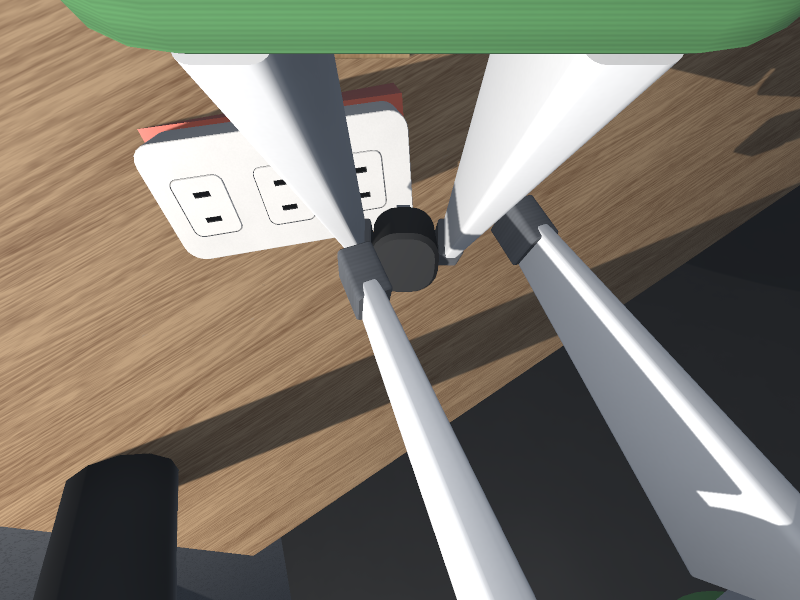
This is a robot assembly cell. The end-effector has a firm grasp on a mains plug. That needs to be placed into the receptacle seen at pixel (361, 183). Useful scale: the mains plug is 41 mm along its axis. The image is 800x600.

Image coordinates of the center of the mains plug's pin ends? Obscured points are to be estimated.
[403, 218]
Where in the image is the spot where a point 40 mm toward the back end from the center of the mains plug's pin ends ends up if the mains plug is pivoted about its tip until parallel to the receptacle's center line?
[422, 263]
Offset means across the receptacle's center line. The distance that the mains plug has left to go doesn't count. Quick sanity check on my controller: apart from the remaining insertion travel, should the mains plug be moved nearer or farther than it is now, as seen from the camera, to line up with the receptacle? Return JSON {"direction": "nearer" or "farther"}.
{"direction": "nearer"}
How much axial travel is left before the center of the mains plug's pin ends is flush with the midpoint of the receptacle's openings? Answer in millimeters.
19.8 mm
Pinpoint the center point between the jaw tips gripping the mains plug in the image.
[403, 249]
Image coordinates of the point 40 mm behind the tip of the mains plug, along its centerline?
[404, 265]
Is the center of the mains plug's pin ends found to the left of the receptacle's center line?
no
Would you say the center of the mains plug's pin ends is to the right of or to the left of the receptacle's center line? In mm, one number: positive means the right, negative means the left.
13.6
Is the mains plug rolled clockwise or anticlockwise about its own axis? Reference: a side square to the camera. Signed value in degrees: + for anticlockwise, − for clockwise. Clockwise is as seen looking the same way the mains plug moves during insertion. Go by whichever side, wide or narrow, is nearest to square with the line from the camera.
-2
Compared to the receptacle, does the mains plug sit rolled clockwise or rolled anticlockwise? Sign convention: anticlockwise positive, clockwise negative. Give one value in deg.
-5
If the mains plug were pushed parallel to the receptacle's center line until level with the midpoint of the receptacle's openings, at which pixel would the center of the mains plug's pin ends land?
[395, 201]
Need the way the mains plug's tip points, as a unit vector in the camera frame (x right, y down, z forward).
[0.00, -0.66, 0.75]
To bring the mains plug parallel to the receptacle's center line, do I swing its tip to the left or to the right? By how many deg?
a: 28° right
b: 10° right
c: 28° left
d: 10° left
d
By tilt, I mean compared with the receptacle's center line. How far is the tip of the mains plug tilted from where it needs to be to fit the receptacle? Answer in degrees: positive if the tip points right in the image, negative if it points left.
+10°
